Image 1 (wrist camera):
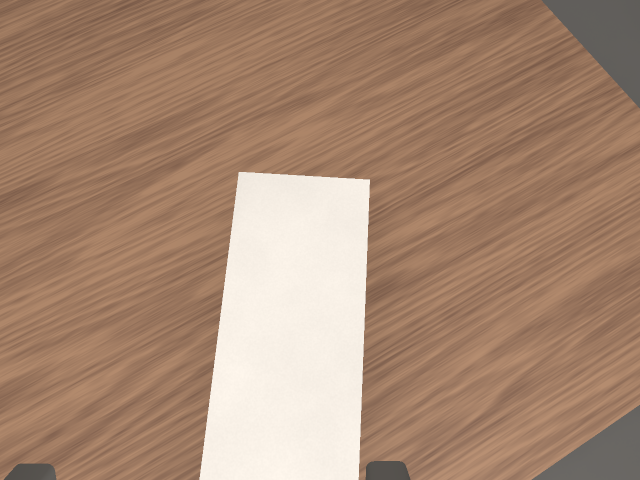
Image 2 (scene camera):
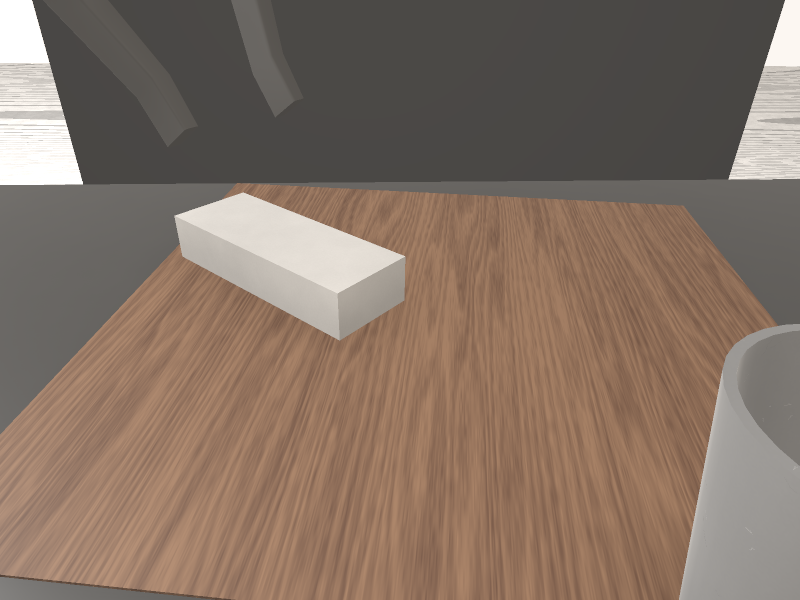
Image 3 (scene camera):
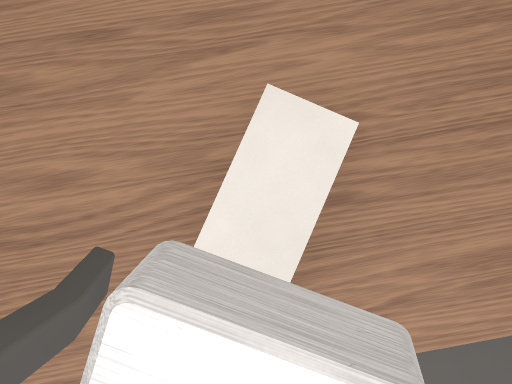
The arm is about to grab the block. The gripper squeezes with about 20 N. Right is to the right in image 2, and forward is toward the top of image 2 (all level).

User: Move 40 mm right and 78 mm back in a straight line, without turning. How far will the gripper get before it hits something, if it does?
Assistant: All the way
